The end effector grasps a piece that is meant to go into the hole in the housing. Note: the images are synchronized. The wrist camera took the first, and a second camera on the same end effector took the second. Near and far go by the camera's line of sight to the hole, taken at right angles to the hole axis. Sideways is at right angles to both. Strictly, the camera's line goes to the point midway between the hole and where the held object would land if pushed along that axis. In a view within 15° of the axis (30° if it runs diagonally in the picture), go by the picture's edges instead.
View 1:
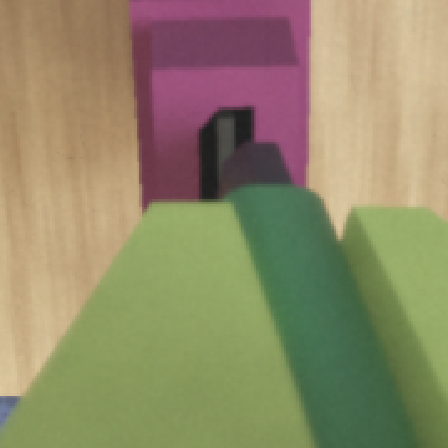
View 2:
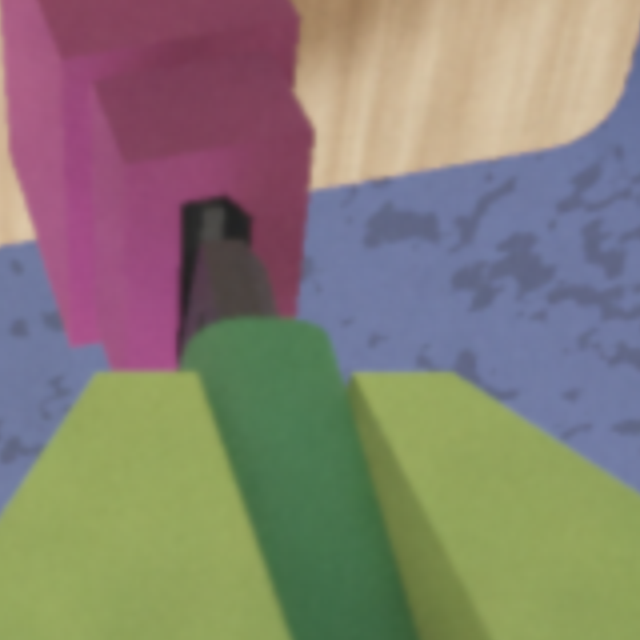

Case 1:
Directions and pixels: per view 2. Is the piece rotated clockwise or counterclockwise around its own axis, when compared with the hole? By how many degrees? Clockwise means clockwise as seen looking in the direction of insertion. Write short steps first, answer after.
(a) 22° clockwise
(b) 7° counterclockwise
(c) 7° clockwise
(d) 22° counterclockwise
Across its tip, its midline runs from x=184, y=322 to x=252, y=322
Matched to the hole, that would run from x=184, y=325 to x=252, y=319
So it's rolled about 7° clockwise
Answer: c

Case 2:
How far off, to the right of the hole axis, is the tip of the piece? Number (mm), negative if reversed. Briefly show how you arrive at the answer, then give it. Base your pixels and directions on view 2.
Tip at x=218, y=322, hole at x=213, y=281
Gap along the axis ≈ 4.7 mm
Pushed straight in, it lands at x=199, y=279
Its miss has a component of 12.1 px left
Scale that way ≈ 14.98 px/mm
Offset = 12.1 / 14.98 = 0.8 mm
Answer: -0.8

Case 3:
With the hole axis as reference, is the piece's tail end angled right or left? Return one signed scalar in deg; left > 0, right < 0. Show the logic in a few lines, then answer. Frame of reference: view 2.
Tip at x=218, y=322
20 mm back along its center line: x=269, y=549
If it were straight, that would be at x=313, y=544
The difference has a component of 42.3 px left
At about 17.72 px/mm, that's 42.3 / 17.72 = 2.4 mm
Its tail end leans asin(2.4 / 20) = 7° that way, so its tip points right
Answer: 7

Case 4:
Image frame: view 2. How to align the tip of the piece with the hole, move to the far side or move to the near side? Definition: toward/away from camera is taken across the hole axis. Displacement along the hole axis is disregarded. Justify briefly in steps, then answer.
View 2: tip at x=218, y=322, hole at x=213, y=281
View 1: tip at x=240, y=212, hole at x=227, y=179
Let g be the gap along the axis, d the offset away from view 2's camera, and s the offset to the right in view 2
s ≈ -0.8 mm
In view 2 it looks 2.6 mm out along the axis: 0.68 g + 0.73 d = 2.6
In view 1 it looks 2.9 mm out along the axis: 0.52 g - 0.82 d + 0.24 s = 2.9
Solving: g = 4.7 mm, d = -0.8 mm
Answer: far side
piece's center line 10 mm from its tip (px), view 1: x=262, y=280
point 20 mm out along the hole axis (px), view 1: x=235, y=318
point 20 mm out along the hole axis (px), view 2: x=304, y=488
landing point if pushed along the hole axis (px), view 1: x=238, y=182

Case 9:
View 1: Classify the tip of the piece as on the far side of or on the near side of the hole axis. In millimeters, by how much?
far side, 0.5 mm
